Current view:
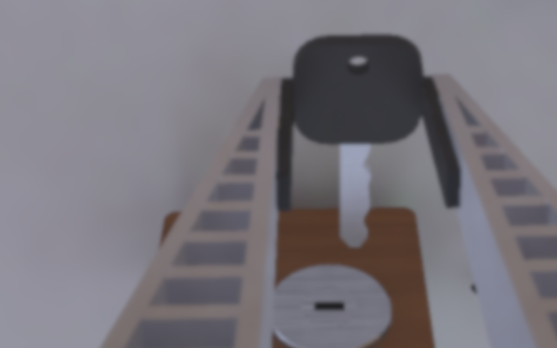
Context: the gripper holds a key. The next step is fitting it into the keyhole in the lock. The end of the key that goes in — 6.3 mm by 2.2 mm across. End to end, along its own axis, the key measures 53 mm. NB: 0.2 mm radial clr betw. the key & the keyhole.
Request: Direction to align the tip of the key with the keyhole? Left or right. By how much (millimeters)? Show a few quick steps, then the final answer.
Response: Tip at [354, 243], keyhole at [329, 306]
Gap along the axis ≈ 18.0 mm
Pushed straight in, it lands at [354, 305]
Its miss has a component of 25.2 px right
Scale that way ≈ 4.59 px/mm
Offset = 25.2 / 4.59 = 5.5 mm
Answer: Left, 5.5 mm
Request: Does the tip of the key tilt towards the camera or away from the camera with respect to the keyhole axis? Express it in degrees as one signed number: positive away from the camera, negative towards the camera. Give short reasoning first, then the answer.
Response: Tip at [354, 243]
50 mm back along its center line: [358, 52]
If it were straight, that would be at [357, 35]
The difference has a component of 15.6 px towards the camera
At about 2.82 px/mm, that's 15.6 / 2.82 = 5.5 mm
Its back end leans asin(5.5 / 50) = 6° that way, so its tip points away from the camera
Answer: 6
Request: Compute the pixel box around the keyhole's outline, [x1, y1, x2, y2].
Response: [313, 301, 344, 311]
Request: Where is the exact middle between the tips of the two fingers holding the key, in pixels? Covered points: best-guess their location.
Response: [356, 92]
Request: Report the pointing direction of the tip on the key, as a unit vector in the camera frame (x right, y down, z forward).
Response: [0.01, 0.78, 0.62]
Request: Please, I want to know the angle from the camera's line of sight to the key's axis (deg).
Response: 42 degrees
